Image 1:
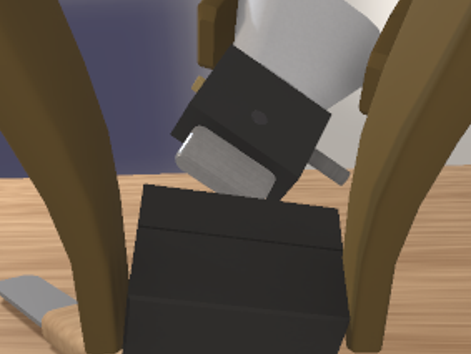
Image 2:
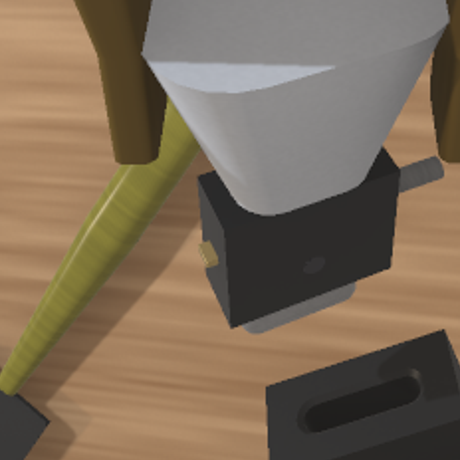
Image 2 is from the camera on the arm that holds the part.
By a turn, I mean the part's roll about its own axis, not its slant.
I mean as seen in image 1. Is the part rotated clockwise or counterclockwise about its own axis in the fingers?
Clockwise
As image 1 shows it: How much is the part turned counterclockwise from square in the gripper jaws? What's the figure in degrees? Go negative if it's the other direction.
-24
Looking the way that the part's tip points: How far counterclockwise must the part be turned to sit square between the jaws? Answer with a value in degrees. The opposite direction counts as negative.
-24
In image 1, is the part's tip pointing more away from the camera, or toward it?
Toward
